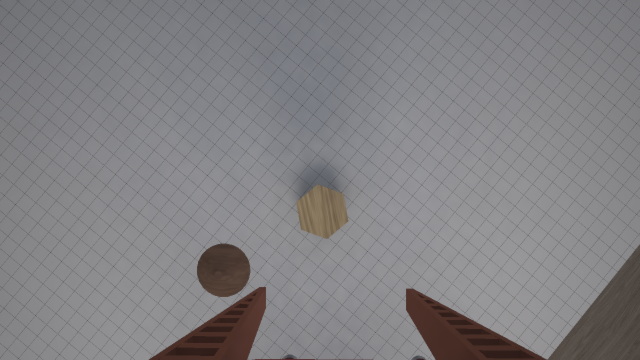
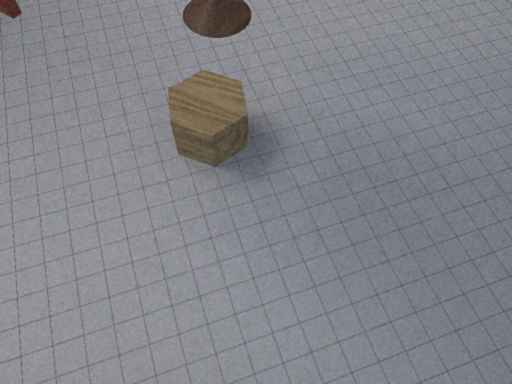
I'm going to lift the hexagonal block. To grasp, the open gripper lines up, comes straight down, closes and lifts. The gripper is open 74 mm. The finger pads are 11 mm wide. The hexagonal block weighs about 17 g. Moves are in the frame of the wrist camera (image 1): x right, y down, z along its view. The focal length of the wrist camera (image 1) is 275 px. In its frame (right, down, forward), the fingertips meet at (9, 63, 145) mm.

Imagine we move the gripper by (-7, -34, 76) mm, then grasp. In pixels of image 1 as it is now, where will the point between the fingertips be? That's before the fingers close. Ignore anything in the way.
(322, 214)

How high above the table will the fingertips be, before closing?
10 mm

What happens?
It's held firmly, and lifts cleanly.
